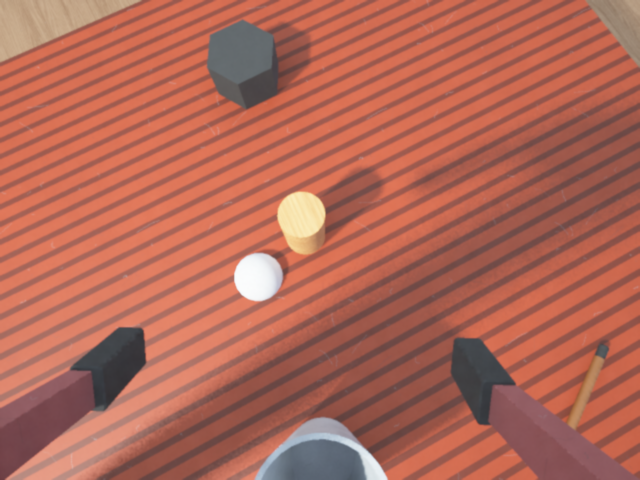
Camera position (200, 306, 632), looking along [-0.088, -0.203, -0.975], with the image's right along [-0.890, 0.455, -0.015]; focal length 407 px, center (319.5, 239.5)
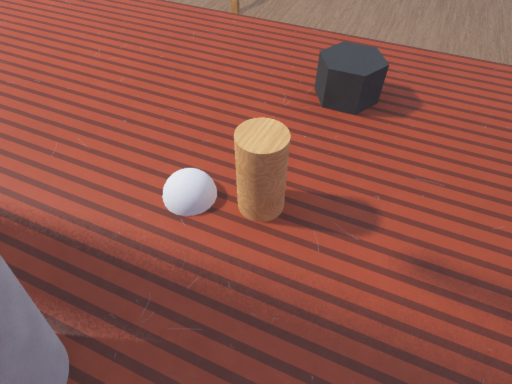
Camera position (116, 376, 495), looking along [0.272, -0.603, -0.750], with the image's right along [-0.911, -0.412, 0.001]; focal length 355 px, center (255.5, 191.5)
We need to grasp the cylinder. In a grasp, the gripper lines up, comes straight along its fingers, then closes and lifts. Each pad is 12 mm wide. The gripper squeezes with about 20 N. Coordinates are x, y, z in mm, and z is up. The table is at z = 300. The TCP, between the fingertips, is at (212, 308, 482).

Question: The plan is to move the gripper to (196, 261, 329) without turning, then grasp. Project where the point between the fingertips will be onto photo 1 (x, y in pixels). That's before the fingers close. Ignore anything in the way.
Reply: (303, 274)

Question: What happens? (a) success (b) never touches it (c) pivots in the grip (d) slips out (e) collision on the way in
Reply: b

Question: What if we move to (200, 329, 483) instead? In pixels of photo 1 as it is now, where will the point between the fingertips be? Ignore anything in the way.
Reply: (357, 392)

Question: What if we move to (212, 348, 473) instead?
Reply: (349, 454)

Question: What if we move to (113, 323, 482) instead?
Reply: (556, 262)

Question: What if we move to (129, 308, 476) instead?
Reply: (490, 249)
